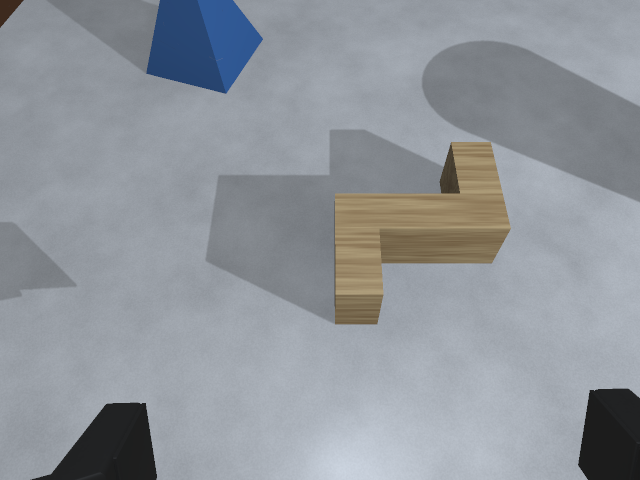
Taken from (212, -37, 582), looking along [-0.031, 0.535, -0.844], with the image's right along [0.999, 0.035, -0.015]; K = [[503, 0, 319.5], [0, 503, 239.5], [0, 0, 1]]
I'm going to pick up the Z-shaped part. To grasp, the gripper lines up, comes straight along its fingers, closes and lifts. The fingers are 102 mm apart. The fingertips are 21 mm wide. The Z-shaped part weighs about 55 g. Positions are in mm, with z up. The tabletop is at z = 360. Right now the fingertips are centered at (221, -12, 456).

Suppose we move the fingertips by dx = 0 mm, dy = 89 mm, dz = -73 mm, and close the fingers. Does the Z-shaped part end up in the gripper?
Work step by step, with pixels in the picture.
Open fingertips: (241, 266) and (466, 259)
Their height above the table: 23 mm
Way in: clear.
The fingers overlap it by 21 mm from their tips.
Width at the pads: 20 mm
Once gripped, the pads press on it head-on.
Weight: about 55 g
Center of mass: (415, 229)
The pads can hold that.
Answer: Yes

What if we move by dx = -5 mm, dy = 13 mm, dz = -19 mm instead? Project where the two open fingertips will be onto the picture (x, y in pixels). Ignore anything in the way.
(164, 403) and (525, 393)

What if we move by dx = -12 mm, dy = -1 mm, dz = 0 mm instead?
(99, 443) and (531, 430)
